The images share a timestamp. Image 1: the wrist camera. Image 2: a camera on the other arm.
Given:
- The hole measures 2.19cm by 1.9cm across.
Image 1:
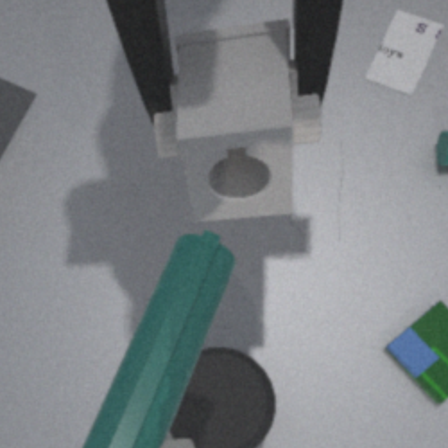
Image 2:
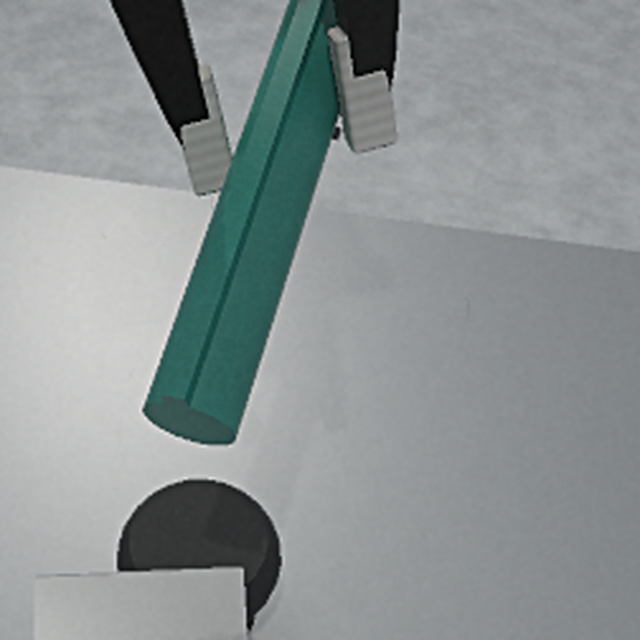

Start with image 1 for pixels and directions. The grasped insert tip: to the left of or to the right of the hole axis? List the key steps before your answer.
Tip at (205, 254), hole at (238, 179)
Gap along the axis ≈ 29.1 mm
Pushed straight in, it lands at (205, 174)
Its miss has a component of 33.0 px left
Scale that way ≈ 3.28 px/mm
Offset = 33.0 / 3.28 = 10.1 mm
Answer: left
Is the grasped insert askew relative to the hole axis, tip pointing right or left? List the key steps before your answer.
Tip at (205, 254)
50 mm back along its center line: (136, 414)
If it were straight, that would be at (204, 424)
The difference has a component of 68.9 px left
At about 4.01 px/mm, that's 68.9 / 4.01 = 17.2 mm
Its tail end leans asin(17.2 / 50) = 20° that way, so its tip points right
Answer: right
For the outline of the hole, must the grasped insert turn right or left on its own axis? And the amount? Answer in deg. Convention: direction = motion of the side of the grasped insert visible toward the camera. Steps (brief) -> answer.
Across its tip, its midline runs from (176, 242) to (234, 266)
Matched to the hole, that would run from (176, 247) to (235, 261)
So it's rolled about 18° right
Answer: left, 18 degrees
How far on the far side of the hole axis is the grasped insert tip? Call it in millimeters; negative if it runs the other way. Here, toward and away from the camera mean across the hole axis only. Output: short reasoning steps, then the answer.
Image 1: tip at (205, 254), hole at (238, 179)
Image 2: tip at (189, 425), hole at (140, 587)
Let g be the gap along the axis, d the offset away from image 1's camera, and s the offset to the right in image 1
s ≈ -10.1 mm
In image 1 it looks 19.8 mm out along the axis: 0.75 g + 0.67 d + 0.02 s = 19.8
In image 2 it looks 29.3 mm out along the axis: 0.99 g - 0.13 d - 0.01 s = 29.3
Solving: g = 29.1 mm, d = -2.8 mm
Answer: -2.8
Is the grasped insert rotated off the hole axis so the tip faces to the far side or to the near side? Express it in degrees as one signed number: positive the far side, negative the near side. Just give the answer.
-2
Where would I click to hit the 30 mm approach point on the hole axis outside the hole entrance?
(241, 260)
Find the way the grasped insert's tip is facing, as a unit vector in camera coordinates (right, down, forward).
[0.37, -0.86, 0.36]
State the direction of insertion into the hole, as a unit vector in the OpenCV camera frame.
[0.03, -0.89, 0.45]
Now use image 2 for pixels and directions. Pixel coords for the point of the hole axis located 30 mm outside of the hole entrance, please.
(135, 427)
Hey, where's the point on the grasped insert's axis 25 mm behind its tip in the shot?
(228, 309)
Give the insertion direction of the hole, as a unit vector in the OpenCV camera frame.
[0.06, 0.96, -0.26]
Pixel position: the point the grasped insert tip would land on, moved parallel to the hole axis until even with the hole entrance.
(196, 582)
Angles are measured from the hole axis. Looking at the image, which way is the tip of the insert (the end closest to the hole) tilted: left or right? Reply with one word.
left
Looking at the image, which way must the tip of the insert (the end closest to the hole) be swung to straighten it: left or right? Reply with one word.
right
